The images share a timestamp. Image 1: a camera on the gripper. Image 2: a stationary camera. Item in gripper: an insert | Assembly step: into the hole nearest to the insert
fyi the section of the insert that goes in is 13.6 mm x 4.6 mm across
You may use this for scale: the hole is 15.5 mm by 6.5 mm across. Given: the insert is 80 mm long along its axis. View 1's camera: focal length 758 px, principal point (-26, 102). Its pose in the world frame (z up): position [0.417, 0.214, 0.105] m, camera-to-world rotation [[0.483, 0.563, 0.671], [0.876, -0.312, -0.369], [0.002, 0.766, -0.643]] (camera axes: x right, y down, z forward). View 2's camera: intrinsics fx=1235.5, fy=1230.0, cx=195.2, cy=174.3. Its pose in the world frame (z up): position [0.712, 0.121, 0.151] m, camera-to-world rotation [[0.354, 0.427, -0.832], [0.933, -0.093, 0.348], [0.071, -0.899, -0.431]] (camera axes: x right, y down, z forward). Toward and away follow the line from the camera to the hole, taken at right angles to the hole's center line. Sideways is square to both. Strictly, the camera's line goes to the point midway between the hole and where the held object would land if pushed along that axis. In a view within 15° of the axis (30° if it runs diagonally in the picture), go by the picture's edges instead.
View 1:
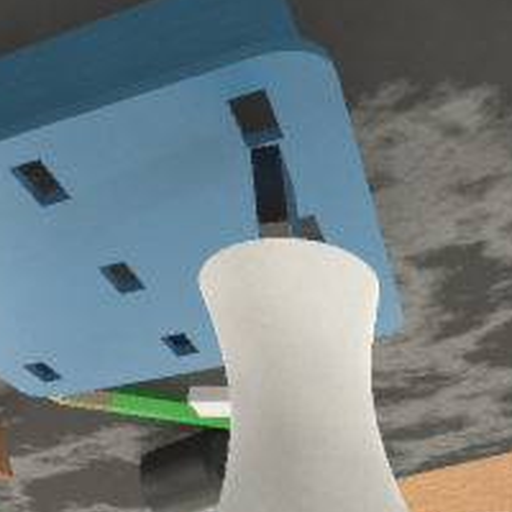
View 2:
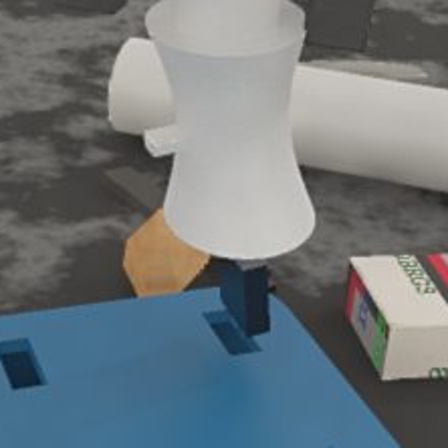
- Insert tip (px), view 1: (272, 166)
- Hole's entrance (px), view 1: (255, 119)
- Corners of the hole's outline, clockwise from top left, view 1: (225, 100), (264, 88), (284, 138), (247, 148)
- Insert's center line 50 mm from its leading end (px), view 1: (309, 481)
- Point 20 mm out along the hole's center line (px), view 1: (286, 219)
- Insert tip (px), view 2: (245, 317)
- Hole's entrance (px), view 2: (231, 331)
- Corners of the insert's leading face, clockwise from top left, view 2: (221, 302), (243, 297), (269, 332), (247, 338)
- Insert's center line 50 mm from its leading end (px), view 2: (228, 69)
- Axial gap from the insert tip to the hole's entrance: 6.6 mm
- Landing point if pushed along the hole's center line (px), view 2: (242, 346)
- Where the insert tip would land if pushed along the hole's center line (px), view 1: (263, 136)

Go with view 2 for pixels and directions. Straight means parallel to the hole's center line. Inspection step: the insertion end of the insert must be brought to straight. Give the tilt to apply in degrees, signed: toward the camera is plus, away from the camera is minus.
3°

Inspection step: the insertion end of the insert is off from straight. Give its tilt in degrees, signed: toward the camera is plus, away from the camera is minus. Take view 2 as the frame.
-3°

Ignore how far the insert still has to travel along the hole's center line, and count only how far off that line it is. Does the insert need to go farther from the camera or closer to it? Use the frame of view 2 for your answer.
Farther from the camera, by 4.8 mm.

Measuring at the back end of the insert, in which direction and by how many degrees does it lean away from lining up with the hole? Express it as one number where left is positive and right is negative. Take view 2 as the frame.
+8°

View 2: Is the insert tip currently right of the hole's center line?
Yes

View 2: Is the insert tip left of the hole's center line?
No

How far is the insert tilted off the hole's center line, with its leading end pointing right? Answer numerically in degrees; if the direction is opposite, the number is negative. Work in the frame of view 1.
8

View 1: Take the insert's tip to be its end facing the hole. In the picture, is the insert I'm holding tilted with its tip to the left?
No

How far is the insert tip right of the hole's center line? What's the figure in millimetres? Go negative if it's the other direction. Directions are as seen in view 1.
0.4

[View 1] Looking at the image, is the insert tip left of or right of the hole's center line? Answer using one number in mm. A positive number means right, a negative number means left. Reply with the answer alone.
0.4
